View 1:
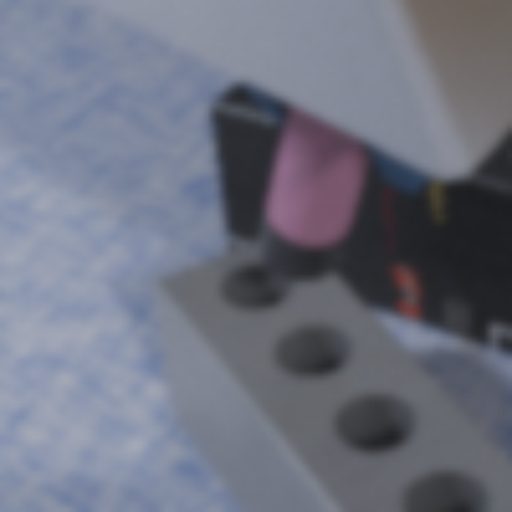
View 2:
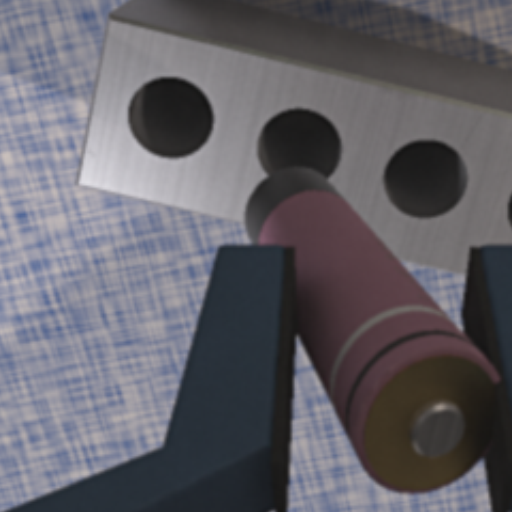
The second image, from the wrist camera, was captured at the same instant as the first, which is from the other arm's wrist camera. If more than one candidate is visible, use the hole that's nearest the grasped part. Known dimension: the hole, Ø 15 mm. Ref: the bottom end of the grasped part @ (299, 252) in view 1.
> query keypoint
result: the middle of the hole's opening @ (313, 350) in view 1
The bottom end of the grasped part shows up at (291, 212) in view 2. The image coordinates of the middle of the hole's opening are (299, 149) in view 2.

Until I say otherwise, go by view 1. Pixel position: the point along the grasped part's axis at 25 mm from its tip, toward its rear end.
(324, 153)
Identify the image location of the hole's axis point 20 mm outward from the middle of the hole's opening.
(305, 265)
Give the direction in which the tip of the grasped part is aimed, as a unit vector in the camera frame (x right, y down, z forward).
[-0.14, 0.60, 0.79]
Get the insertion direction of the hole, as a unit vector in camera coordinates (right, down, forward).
[0.09, 0.75, 0.66]
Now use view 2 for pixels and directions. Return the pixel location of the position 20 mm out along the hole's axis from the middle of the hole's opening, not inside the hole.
(293, 195)
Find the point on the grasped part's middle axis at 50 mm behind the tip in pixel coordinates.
(433, 423)
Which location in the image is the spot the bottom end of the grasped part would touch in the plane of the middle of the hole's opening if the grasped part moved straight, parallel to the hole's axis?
(299, 155)
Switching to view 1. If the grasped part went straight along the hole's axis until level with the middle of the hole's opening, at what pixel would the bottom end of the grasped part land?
(308, 353)
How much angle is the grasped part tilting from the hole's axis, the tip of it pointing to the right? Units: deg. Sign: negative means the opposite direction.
-13
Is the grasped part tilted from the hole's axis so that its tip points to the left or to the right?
left
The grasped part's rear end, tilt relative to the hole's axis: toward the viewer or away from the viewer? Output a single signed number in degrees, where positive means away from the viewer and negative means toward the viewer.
-12
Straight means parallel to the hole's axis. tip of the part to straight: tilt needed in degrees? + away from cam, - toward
-12°
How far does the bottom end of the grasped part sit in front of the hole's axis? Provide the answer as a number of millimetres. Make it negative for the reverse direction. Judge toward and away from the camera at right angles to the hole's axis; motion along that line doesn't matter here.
1
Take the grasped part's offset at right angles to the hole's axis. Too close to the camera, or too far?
Too close.
